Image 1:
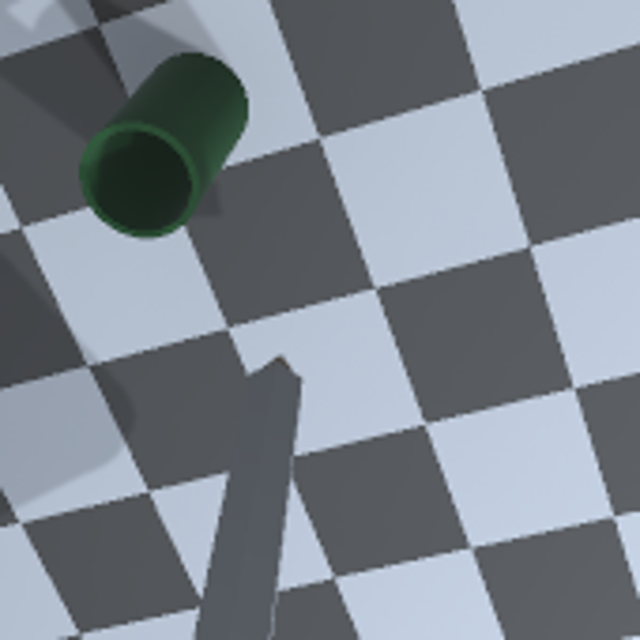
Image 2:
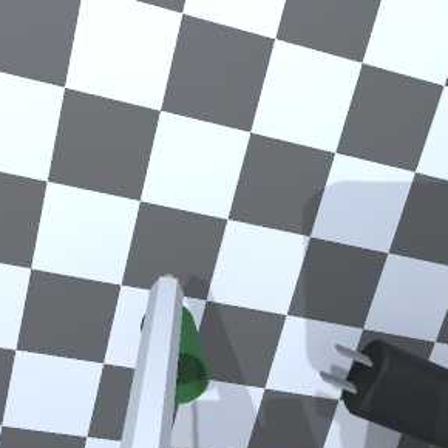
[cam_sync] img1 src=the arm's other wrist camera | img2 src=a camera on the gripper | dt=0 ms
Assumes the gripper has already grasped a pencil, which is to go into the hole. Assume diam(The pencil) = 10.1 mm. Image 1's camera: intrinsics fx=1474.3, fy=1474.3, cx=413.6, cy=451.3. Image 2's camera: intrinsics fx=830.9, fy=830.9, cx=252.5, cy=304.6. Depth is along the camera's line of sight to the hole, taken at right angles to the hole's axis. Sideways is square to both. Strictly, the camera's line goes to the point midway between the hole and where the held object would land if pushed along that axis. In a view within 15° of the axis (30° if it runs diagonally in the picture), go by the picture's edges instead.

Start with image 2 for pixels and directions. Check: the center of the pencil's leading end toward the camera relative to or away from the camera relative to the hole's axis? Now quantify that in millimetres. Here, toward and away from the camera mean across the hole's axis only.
38 mm toward
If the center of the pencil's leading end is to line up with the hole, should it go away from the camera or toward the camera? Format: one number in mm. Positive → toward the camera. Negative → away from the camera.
-38
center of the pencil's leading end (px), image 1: (280, 357)
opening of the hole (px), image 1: (139, 181)
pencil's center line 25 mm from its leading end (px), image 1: (270, 415)
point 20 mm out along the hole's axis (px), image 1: (106, 225)
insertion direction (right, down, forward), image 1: [0.10, -0.50, 0.86]
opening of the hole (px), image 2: (180, 377)
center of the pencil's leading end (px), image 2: (169, 274)
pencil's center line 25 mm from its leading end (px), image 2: (165, 305)
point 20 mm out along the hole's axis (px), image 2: (187, 406)
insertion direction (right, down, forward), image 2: [-0.19, -0.38, 0.91]
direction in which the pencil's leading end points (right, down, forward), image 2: [-0.04, -0.39, 0.92]
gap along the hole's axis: 3 mm
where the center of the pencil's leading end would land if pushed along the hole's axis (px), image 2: (168, 271)
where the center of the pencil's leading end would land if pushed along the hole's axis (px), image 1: (283, 350)
